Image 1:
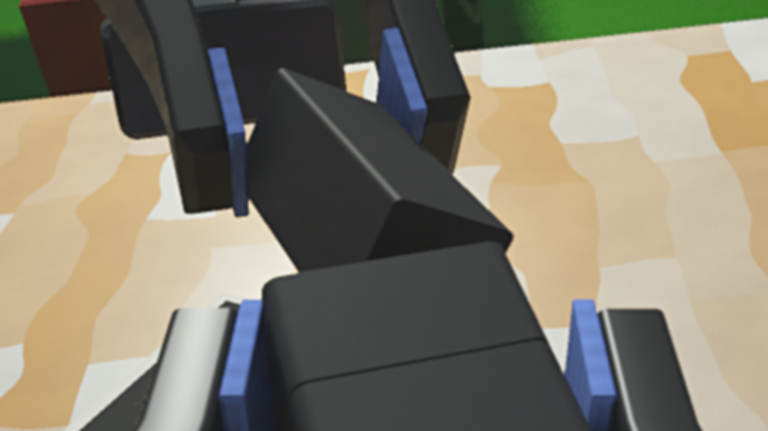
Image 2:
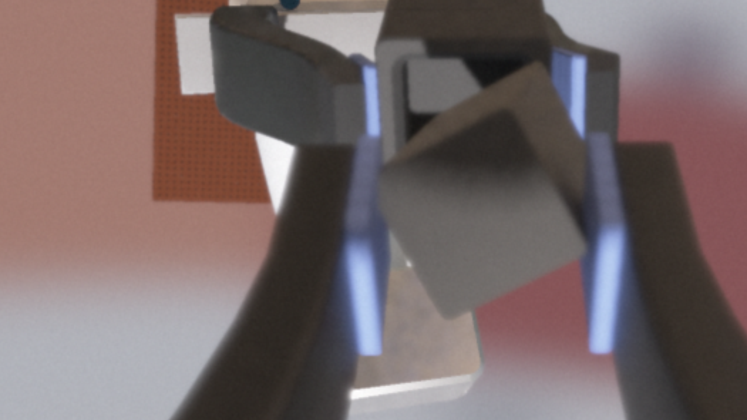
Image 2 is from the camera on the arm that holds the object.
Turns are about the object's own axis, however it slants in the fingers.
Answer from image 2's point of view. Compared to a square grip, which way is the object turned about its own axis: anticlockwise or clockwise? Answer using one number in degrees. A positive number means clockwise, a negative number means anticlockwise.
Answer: -29
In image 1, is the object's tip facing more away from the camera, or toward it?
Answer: Toward
